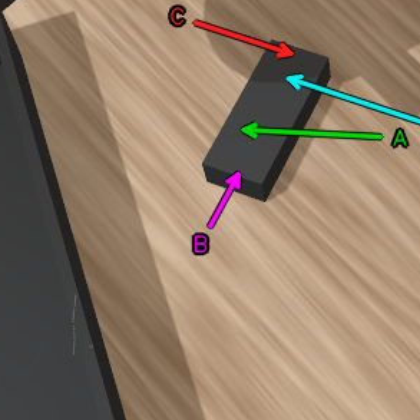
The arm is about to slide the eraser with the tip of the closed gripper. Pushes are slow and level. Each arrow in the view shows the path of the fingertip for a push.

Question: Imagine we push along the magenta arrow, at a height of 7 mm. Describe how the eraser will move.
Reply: It slides along with almost no turn.
